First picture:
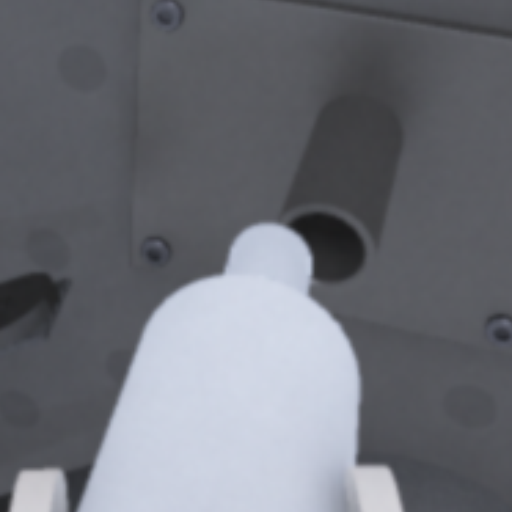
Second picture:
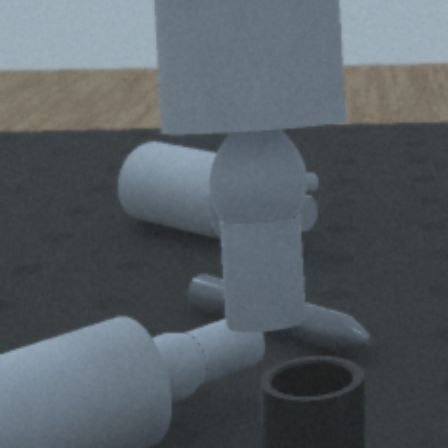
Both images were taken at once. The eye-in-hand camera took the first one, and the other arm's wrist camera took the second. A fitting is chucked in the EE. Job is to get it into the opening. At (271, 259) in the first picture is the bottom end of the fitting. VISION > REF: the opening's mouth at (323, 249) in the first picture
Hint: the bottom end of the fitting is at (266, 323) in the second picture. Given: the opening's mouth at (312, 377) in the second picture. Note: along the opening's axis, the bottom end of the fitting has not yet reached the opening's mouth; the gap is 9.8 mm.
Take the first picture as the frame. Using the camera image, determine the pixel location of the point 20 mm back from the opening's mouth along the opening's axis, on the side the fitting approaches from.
(296, 336)

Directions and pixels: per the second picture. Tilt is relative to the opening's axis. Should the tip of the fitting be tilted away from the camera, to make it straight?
Yes

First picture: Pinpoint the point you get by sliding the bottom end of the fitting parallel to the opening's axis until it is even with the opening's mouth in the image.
(285, 221)

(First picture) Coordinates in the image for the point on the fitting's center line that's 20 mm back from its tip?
(254, 338)

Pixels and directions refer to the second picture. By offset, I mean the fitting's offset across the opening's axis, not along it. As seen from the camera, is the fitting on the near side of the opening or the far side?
near

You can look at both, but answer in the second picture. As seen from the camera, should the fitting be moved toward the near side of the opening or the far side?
far

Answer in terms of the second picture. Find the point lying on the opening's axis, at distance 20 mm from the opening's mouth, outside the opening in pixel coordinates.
(309, 246)

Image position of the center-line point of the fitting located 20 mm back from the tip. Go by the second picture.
(258, 183)

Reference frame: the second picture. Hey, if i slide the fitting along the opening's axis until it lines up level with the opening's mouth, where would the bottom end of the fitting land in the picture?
(268, 387)

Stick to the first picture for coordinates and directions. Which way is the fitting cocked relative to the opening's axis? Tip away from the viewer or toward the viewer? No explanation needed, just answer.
Away
